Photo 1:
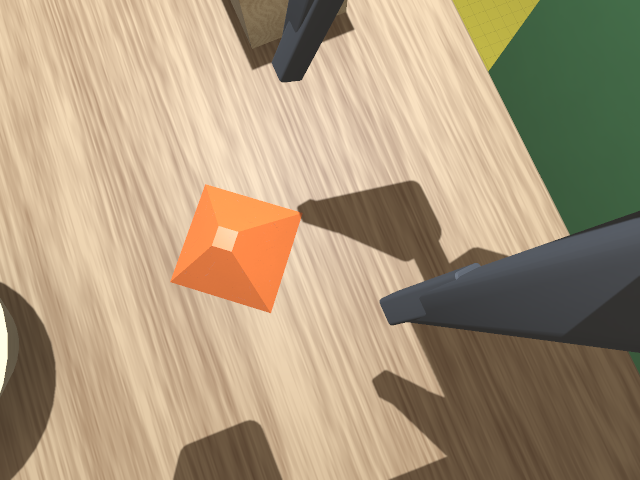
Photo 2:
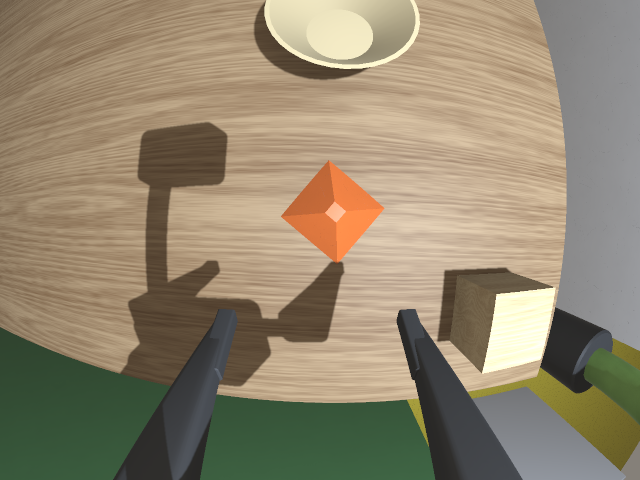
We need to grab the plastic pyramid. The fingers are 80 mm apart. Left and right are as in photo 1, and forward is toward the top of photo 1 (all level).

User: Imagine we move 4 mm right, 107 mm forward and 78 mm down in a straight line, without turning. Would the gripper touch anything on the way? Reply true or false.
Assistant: true
